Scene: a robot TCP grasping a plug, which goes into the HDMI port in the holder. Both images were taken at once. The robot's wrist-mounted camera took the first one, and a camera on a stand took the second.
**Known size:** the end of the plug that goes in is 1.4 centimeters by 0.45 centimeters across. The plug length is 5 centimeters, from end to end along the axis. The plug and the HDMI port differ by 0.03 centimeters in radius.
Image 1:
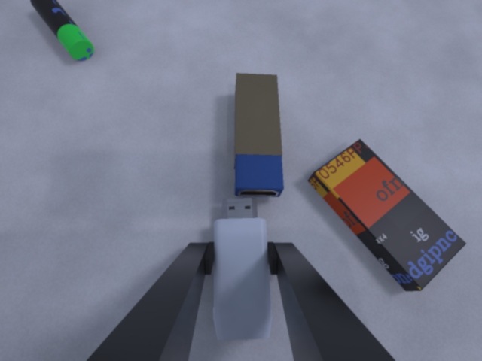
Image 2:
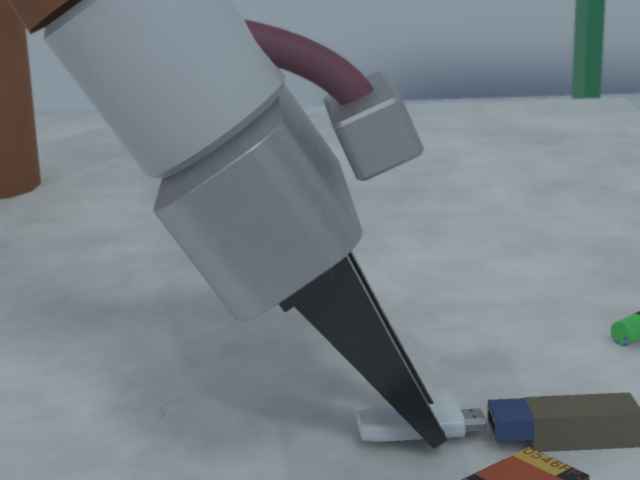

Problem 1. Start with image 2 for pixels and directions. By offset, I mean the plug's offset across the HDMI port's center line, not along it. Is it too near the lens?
No

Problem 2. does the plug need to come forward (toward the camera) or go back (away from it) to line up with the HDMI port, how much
forward, 8 mm

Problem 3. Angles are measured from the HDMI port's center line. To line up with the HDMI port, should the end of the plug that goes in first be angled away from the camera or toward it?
toward

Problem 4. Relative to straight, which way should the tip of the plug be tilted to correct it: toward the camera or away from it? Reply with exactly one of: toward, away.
toward

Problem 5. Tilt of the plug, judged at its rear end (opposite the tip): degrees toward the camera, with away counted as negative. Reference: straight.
2°

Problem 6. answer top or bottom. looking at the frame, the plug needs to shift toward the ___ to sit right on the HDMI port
bottom
